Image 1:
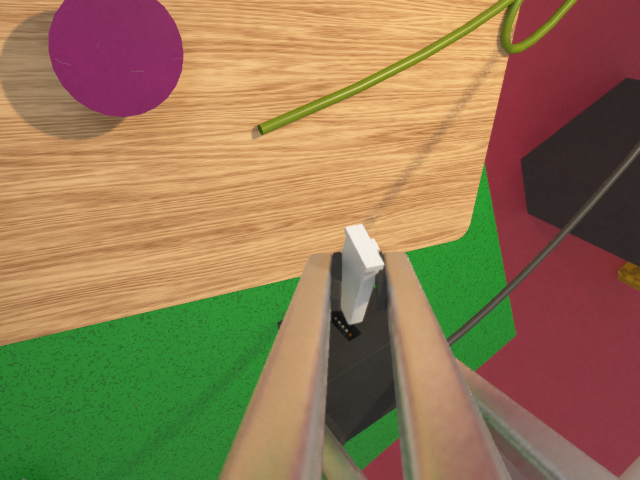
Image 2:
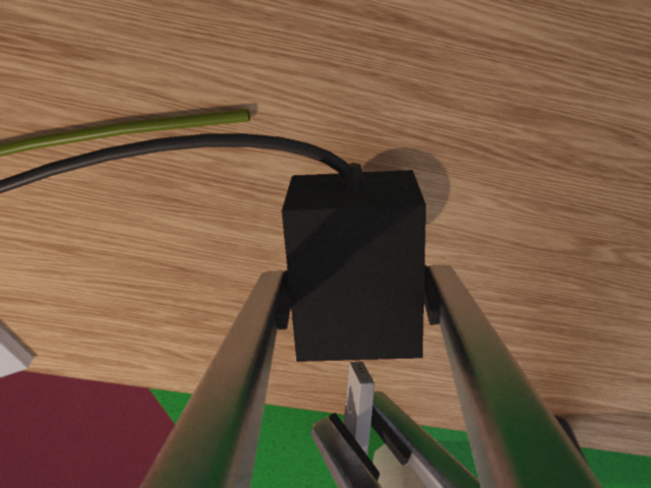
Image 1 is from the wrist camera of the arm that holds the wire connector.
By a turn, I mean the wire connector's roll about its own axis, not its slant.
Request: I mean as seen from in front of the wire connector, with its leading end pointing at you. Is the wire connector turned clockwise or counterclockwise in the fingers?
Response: clockwise
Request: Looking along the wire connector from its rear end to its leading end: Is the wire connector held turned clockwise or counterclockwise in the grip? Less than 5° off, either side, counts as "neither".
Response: counterclockwise
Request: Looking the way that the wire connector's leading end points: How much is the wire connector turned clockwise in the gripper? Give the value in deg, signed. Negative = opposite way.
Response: -22
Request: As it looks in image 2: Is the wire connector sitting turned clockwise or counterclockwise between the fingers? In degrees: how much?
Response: 22° clockwise
